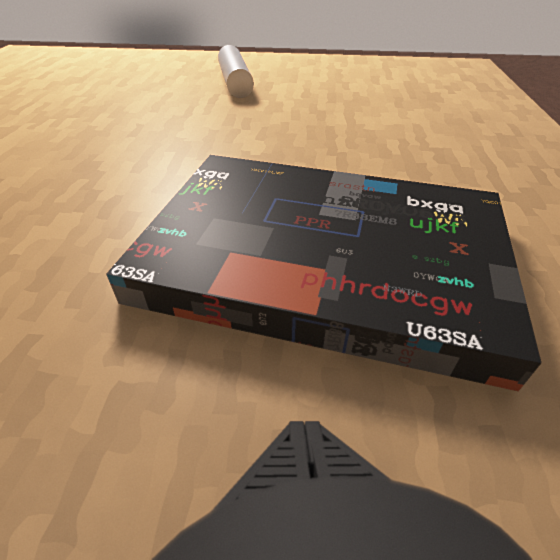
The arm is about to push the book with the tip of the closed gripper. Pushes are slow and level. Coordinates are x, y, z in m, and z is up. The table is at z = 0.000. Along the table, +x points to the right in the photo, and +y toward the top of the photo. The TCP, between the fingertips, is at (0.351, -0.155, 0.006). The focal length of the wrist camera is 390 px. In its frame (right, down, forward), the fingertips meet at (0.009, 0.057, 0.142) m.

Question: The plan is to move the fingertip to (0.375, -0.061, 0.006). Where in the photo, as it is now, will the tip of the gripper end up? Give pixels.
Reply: (340, 265)

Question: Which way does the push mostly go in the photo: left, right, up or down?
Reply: up

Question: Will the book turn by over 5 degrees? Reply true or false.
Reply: true

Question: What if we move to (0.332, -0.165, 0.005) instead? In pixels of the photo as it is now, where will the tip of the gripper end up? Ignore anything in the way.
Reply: (250, 463)

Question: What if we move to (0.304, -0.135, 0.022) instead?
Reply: (178, 364)
